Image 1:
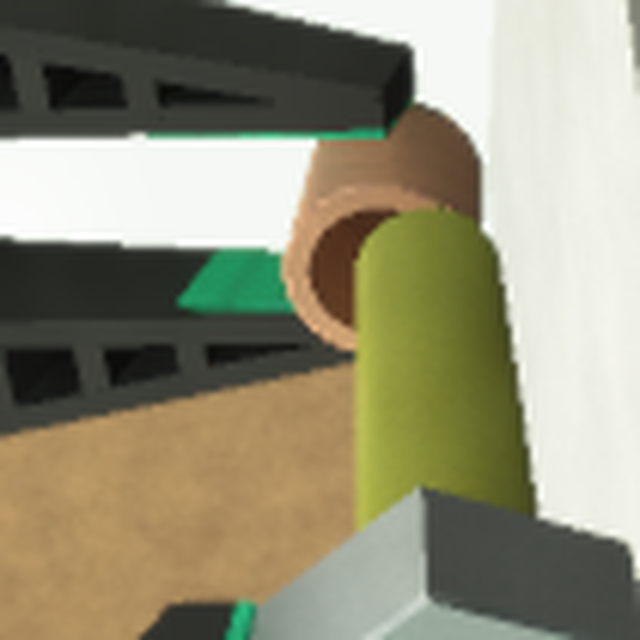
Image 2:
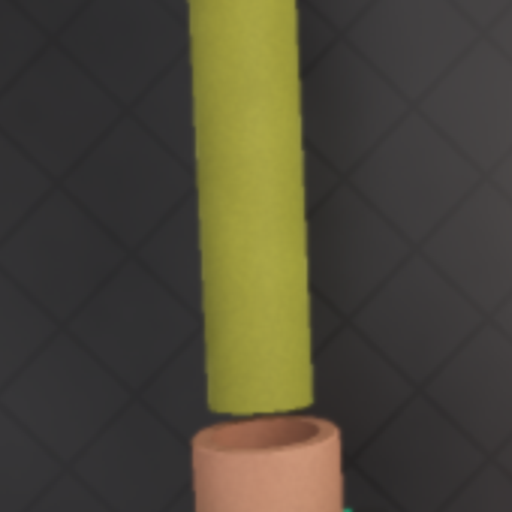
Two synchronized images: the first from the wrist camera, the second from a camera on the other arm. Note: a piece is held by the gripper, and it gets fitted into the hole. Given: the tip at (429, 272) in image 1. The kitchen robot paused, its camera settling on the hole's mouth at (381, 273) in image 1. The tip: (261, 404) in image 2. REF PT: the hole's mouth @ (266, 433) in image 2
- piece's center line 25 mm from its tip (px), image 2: (252, 225)
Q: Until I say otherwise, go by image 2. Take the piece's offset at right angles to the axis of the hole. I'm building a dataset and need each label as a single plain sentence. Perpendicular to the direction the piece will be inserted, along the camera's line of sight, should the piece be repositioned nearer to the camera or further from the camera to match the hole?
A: It should be repositioned nearer to the camera.
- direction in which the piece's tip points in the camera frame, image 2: [0.04, 1.00, 0.06]
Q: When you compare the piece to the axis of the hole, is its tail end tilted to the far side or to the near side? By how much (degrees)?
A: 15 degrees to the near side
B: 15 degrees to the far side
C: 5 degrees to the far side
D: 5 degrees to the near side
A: C
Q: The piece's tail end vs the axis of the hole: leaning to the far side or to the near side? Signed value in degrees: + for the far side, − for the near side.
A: 5
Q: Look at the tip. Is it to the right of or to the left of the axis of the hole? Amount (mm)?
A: 0.5 mm left
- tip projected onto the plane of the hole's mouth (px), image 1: (430, 260)
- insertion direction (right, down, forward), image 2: [0.03, 0.99, 0.14]
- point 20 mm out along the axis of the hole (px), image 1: (366, 370)
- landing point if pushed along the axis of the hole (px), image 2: (262, 423)
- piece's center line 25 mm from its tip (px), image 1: (439, 398)
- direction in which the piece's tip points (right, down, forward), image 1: [-0.13, -0.41, 0.90]
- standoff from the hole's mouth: 2.8 mm
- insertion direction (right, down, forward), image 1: [-0.05, -0.42, 0.91]
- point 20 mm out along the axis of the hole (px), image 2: (258, 286)
